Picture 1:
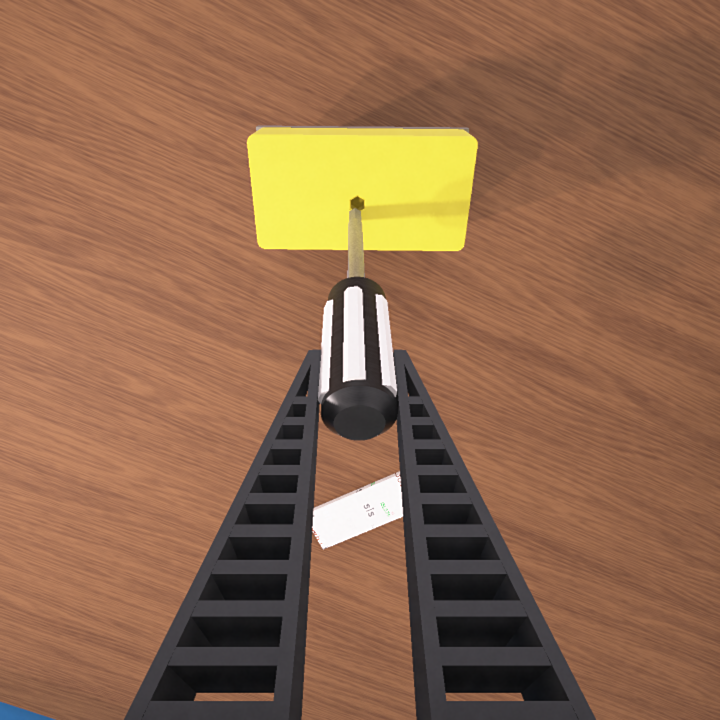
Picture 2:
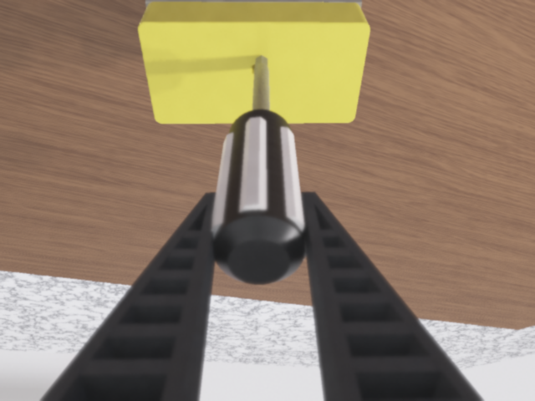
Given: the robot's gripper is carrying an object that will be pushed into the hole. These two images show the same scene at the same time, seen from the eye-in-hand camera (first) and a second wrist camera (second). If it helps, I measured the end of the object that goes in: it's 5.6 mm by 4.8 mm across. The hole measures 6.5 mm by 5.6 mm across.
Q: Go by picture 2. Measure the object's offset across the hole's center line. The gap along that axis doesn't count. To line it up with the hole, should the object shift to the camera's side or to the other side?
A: the other side
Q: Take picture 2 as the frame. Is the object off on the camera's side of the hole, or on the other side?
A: the camera's side
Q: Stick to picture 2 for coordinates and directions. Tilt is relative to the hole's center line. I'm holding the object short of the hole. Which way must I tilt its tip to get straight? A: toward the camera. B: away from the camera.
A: A
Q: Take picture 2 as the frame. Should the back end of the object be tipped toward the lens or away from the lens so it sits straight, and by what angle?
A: Away from the lens, 8°
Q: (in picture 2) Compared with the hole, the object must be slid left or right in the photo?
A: Left
